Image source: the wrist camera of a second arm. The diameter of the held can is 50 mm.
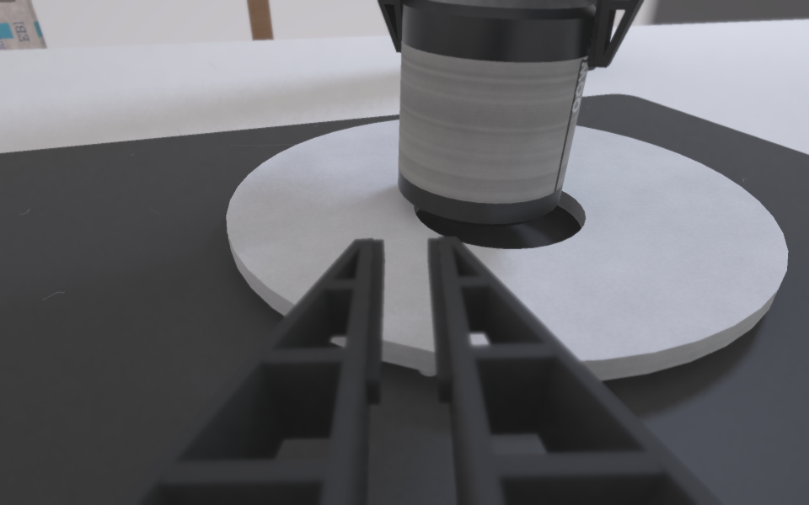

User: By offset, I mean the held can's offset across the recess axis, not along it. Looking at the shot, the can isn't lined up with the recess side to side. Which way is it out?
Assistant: Left

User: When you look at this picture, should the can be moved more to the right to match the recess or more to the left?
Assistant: right

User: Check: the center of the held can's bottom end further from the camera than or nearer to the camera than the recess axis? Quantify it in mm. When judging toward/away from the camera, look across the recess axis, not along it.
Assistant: 5.5 mm further

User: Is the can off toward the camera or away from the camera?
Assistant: away from the camera

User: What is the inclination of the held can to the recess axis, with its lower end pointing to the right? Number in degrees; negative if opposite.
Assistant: -2

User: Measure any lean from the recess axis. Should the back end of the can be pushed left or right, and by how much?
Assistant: Left, 2°

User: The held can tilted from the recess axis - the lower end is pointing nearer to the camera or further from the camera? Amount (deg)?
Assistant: 1 degree further

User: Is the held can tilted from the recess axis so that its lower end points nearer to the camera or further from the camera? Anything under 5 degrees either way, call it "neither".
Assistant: neither
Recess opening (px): (497, 206)
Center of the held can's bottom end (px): (477, 191)
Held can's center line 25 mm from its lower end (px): (486, 112)
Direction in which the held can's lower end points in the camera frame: [-0.03, 0.85, 0.53]
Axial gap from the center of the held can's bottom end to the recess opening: 2.1 mm
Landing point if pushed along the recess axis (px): (476, 197)
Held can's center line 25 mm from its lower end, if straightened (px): (483, 112)
